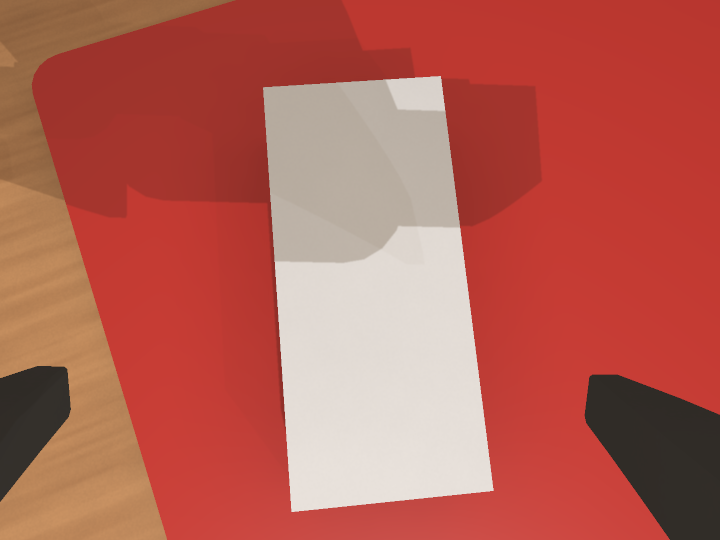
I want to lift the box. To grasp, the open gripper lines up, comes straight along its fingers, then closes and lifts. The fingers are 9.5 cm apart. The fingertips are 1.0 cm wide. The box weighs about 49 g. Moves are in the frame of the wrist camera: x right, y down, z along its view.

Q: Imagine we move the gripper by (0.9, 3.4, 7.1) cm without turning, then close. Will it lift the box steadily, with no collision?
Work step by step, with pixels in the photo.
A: Open fingertips: (211, 459) and (531, 462)
Their height above the table: 0.4 cm
Way in: clear.
The fingers overlap it by 3.2 cm from their tips.
Width at the pads: 5.0 cm
Once gripped, the pads press on it head-on.
Weight: about 49 g
Center of mass: (368, 288)
The pads can hold that.
Answer: Yes.

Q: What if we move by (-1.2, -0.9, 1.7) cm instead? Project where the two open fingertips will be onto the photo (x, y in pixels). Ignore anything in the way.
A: (52, 332) and (503, 339)
